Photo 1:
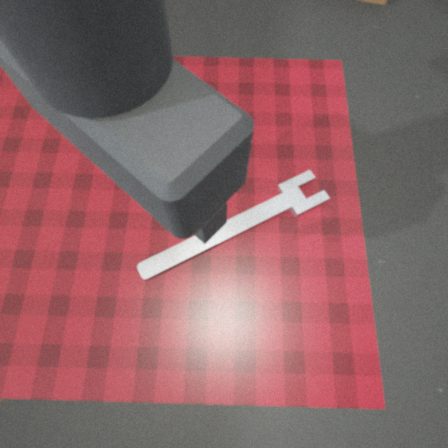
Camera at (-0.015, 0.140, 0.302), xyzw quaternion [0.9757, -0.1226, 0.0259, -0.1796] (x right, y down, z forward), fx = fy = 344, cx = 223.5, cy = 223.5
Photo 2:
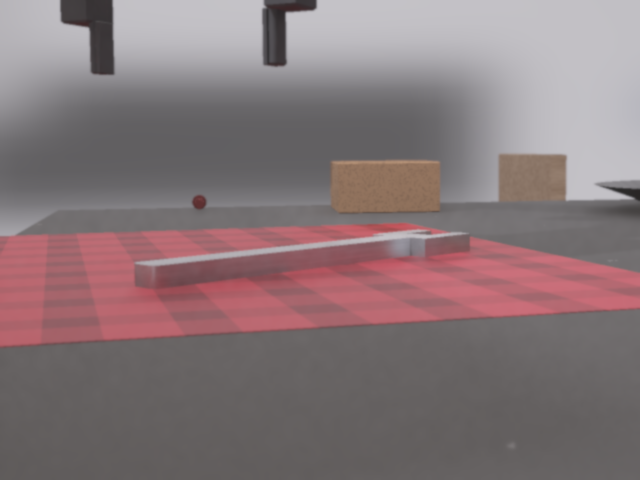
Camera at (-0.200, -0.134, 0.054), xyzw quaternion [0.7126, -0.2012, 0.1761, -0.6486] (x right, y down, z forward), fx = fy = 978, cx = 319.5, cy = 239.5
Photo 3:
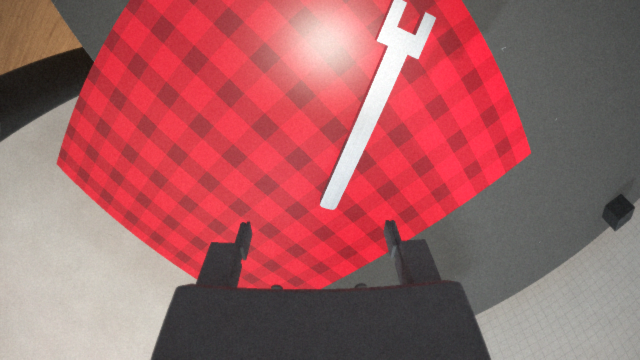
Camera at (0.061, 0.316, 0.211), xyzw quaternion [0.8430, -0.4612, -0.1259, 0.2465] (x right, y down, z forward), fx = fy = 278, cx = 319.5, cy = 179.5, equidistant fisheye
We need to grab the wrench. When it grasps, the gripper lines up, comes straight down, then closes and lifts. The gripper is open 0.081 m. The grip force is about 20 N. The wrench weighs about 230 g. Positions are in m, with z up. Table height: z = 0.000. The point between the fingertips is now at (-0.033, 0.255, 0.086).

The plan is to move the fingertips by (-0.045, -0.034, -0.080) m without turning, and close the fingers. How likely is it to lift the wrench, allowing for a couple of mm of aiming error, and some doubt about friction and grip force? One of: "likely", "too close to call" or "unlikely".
unlikely

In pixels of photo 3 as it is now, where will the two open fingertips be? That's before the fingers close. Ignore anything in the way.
(279, 215) and (364, 214)

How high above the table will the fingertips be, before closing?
0.006 m

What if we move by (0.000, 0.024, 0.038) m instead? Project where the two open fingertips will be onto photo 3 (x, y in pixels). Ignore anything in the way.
(196, 257) and (361, 259)

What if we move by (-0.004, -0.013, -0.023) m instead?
(271, 217) and (387, 215)

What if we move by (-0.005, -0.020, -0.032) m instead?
(281, 213) and (391, 211)

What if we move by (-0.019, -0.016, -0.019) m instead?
(265, 235) and (378, 233)
